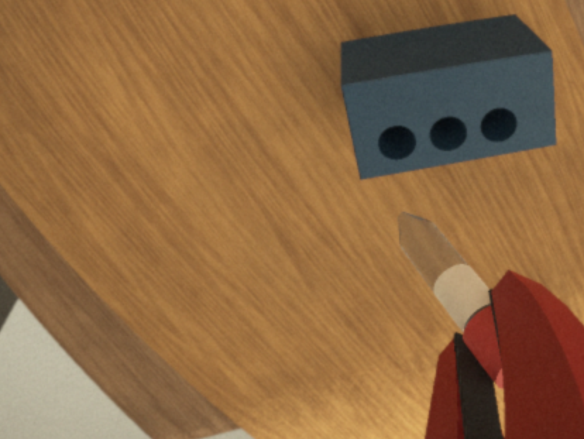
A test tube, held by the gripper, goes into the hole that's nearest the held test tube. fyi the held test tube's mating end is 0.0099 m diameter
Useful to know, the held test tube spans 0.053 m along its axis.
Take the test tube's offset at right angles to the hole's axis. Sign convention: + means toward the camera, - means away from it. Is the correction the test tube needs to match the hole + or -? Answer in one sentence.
The correction is -.
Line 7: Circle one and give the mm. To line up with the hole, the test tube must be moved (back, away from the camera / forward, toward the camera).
Back, away from the camera, 1.4 mm
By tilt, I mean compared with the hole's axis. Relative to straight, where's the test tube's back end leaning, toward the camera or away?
It's leaning away from the camera.
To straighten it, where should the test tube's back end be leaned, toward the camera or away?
It should be leaned toward the camera.
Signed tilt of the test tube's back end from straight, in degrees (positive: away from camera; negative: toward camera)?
+8°
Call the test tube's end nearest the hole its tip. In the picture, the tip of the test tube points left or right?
left
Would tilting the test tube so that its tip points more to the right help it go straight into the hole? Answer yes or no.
yes
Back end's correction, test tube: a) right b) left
b
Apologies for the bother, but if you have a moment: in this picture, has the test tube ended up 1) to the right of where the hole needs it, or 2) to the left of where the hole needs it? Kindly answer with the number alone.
2
